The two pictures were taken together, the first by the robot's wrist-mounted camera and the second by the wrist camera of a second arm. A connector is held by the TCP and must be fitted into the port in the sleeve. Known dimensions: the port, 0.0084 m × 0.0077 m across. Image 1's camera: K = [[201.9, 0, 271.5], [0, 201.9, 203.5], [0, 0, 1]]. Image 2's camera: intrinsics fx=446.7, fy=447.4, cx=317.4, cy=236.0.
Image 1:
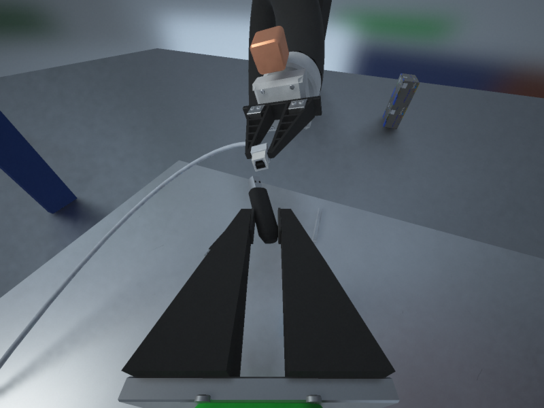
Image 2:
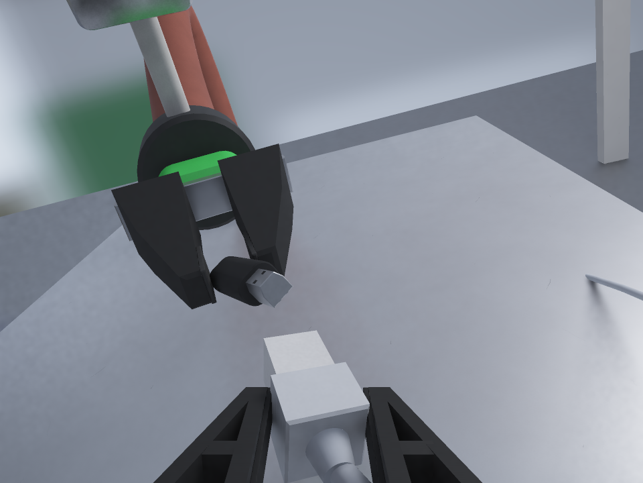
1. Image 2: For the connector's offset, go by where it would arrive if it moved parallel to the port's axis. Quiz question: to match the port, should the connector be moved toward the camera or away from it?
Away from it
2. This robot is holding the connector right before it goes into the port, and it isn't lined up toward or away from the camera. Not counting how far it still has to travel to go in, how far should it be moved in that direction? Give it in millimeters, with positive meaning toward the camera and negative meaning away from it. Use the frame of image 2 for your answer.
-1 mm
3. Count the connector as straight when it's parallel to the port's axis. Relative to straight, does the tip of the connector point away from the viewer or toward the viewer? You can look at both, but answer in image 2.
toward
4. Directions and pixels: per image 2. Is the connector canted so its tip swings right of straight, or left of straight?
Right
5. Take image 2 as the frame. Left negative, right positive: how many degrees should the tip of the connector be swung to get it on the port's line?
-17°
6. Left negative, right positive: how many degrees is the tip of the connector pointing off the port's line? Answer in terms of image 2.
17°
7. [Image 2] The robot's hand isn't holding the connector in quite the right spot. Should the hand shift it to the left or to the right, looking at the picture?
It should shift it to the left.
